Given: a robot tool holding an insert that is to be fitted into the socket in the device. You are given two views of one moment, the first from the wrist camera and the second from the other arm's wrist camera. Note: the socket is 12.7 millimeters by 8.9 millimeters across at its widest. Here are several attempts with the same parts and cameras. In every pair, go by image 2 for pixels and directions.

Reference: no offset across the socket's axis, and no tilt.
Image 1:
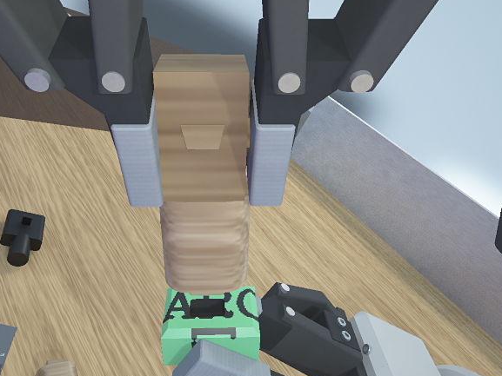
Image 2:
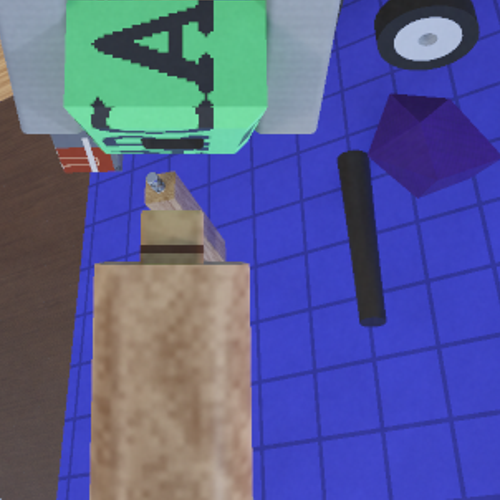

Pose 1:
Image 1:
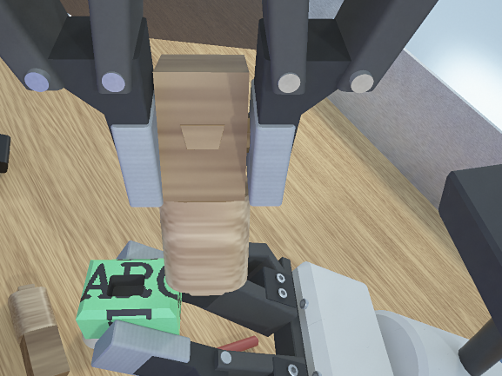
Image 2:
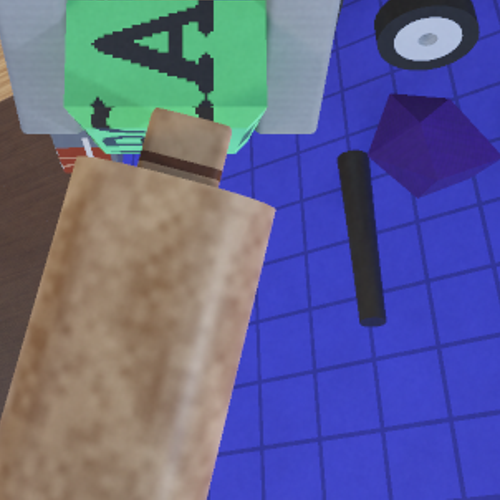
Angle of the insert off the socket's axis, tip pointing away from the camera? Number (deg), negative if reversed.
0.6
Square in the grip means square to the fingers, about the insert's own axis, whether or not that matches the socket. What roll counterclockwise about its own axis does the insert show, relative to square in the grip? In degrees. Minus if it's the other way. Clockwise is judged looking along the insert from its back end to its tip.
0.0
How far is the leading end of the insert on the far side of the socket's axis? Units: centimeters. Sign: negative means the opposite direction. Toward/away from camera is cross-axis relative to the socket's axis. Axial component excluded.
-2.9
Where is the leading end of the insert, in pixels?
(192, 125)

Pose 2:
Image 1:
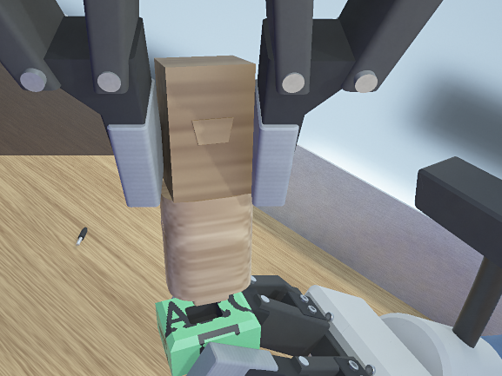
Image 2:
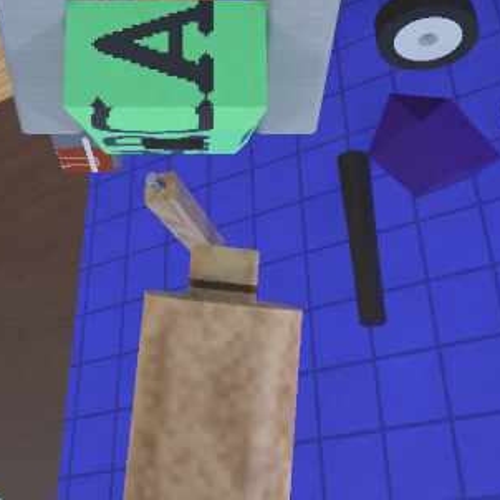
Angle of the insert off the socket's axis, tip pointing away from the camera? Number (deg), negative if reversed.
1.4
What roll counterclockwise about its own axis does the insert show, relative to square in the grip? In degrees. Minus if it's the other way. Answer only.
15.0
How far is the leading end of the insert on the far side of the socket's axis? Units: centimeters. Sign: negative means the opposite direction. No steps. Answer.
0.0
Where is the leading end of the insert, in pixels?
(224, 247)

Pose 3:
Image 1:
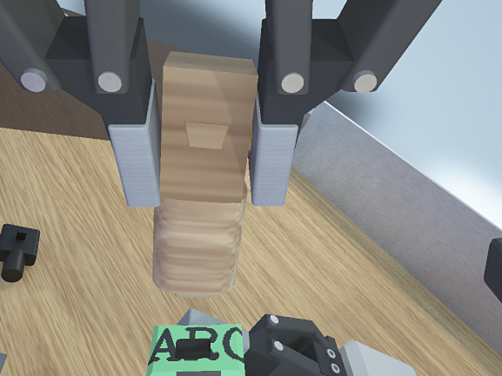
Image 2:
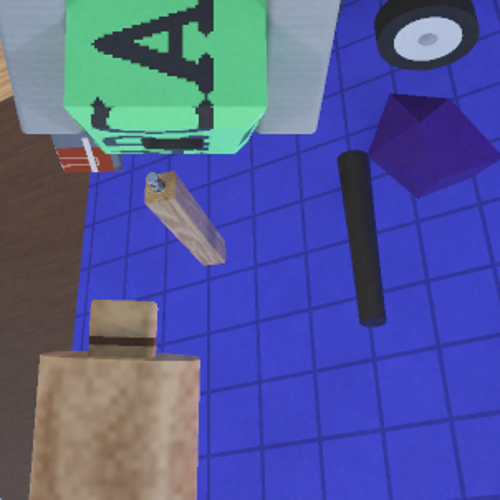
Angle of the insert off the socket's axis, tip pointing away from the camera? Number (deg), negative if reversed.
5.2
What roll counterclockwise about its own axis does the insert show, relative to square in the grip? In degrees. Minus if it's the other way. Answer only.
0.1
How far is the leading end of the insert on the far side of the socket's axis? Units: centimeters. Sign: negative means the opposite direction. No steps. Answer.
0.0
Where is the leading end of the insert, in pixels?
(126, 301)

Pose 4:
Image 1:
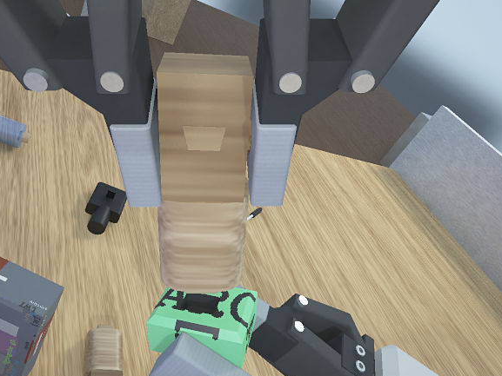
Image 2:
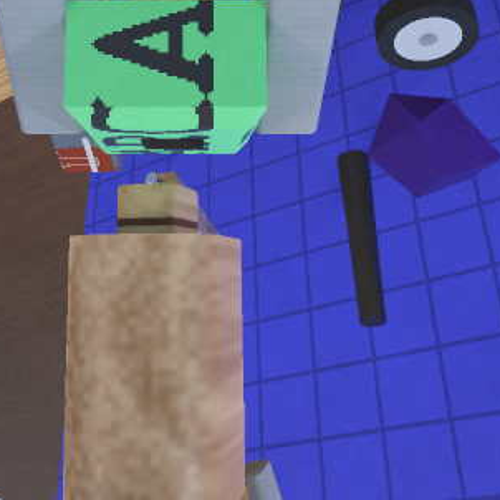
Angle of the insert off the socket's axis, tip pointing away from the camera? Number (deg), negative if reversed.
2.2
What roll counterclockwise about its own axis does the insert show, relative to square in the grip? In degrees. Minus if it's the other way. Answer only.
0.0
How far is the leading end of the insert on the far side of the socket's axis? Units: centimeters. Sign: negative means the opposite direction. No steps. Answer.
0.0
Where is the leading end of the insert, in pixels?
(158, 188)

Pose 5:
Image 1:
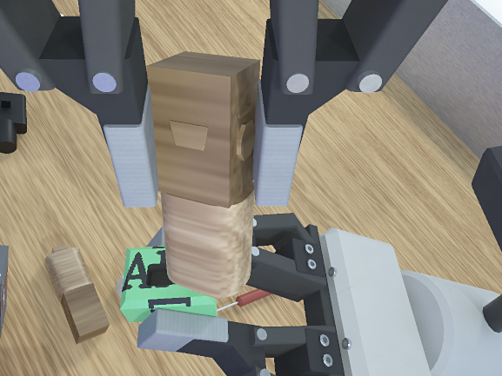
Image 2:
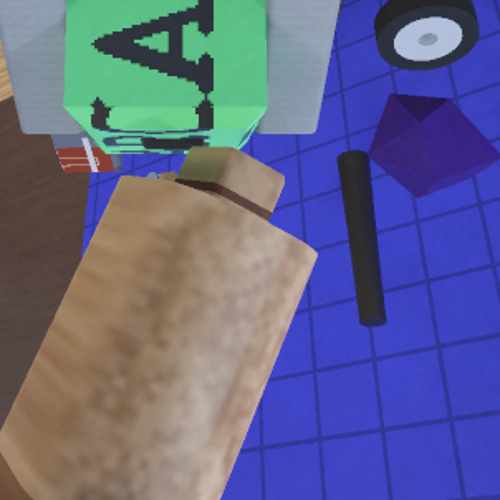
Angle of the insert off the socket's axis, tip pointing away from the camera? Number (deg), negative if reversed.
5.1
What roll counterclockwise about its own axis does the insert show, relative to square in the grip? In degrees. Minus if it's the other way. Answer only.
-26.2
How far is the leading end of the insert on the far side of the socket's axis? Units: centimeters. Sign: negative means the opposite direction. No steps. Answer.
-1.7
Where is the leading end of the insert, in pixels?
(237, 161)
